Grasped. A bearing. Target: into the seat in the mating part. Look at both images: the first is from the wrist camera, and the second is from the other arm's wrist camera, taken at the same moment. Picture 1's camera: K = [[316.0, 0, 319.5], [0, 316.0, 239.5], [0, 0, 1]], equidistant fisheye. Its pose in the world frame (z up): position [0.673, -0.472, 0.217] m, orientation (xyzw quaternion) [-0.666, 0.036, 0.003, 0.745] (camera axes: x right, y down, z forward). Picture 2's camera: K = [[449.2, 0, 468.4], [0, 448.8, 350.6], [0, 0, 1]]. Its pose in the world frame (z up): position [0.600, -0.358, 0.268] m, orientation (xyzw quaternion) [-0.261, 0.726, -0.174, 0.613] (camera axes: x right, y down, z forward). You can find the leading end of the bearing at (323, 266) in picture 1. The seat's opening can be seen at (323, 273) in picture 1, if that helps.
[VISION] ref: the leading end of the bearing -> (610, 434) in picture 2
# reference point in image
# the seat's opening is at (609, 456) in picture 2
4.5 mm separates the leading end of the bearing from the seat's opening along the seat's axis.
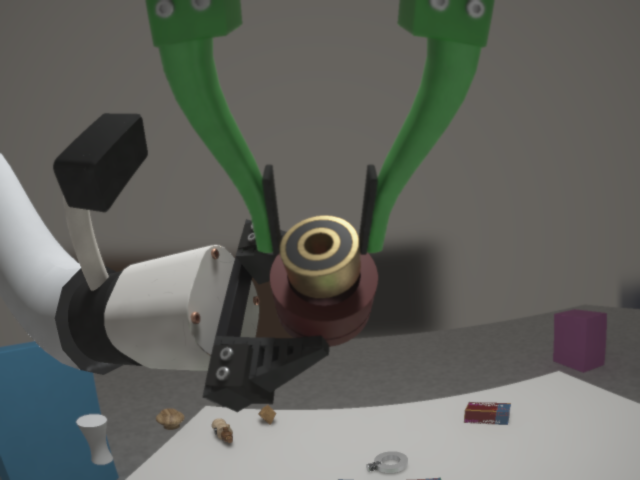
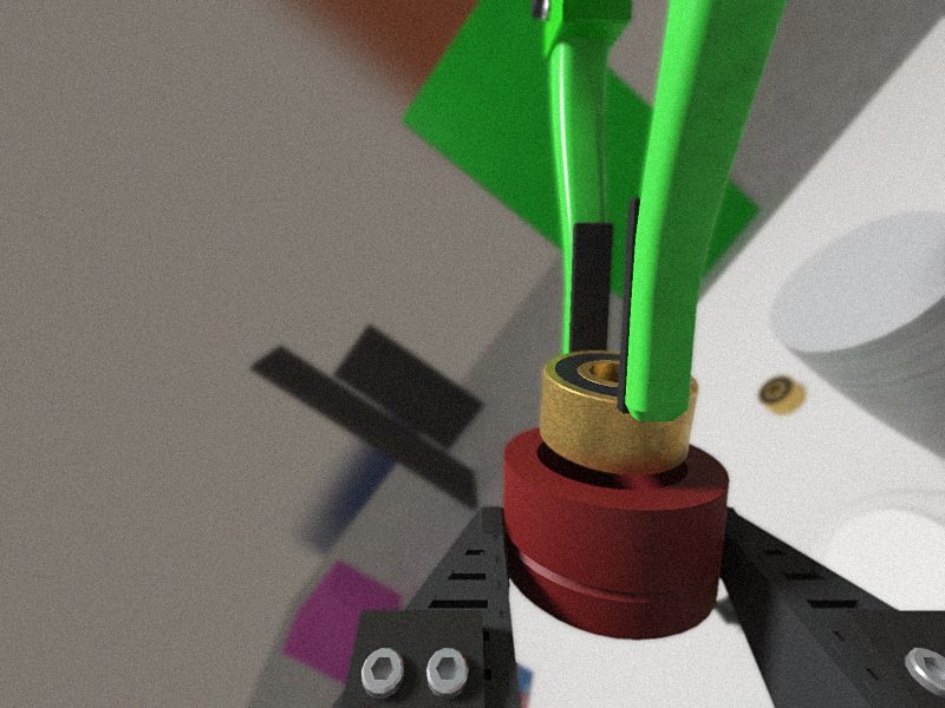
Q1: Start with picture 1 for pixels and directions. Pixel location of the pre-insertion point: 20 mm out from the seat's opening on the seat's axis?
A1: (324, 237)

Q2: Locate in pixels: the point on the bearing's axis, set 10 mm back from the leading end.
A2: (319, 249)

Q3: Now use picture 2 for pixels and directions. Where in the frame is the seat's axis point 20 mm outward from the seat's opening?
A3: (614, 356)

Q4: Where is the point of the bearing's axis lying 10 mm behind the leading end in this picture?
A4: (616, 387)

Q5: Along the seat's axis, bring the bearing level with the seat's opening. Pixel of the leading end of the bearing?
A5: (609, 456)

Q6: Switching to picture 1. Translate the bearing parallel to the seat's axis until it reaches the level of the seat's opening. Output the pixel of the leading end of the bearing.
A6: (323, 273)

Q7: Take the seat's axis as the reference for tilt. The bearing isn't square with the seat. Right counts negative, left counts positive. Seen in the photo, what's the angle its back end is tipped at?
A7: 9°

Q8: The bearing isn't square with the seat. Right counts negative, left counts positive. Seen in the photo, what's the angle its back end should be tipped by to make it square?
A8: -9°
